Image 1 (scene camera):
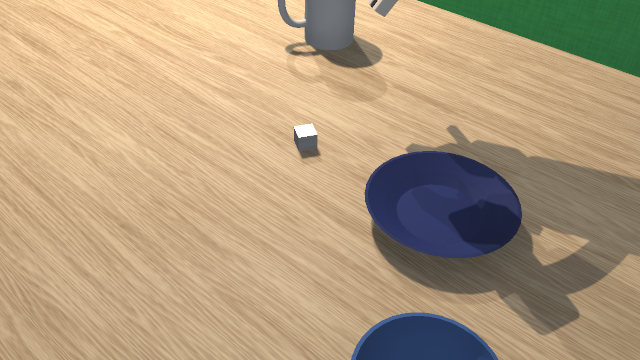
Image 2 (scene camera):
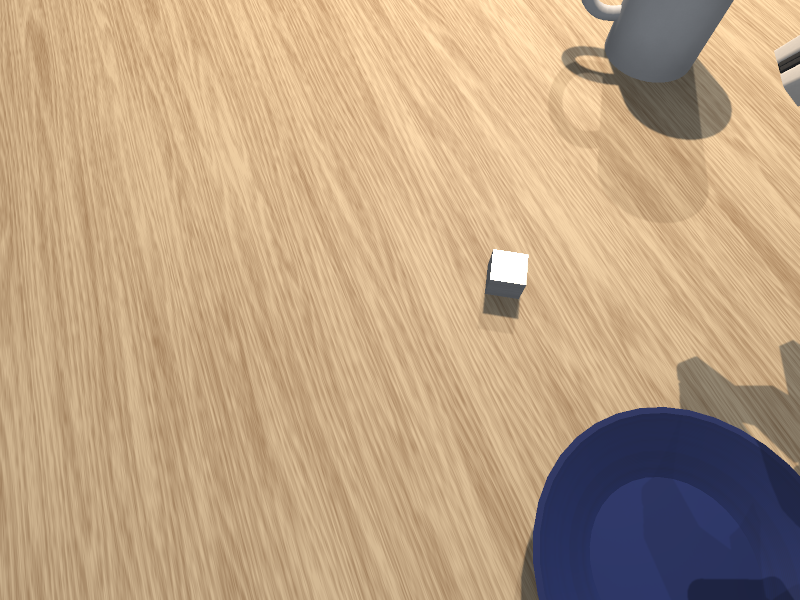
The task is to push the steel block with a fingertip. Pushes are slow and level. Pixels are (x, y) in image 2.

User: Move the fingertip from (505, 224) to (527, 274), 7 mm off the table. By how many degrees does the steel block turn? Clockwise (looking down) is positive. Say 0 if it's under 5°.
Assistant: 54
